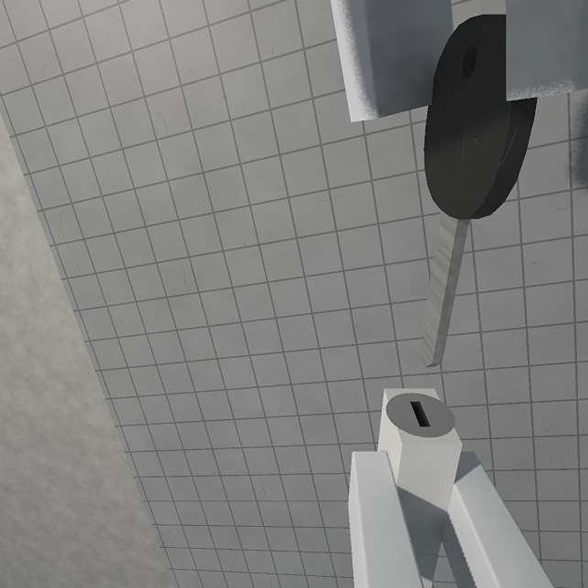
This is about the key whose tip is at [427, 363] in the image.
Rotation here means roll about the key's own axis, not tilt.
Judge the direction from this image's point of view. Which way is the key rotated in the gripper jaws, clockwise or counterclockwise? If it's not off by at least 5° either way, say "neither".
Clockwise
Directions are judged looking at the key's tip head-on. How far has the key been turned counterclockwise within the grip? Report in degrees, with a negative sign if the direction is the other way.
+24
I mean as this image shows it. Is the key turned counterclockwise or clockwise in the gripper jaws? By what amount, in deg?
Clockwise, 24°
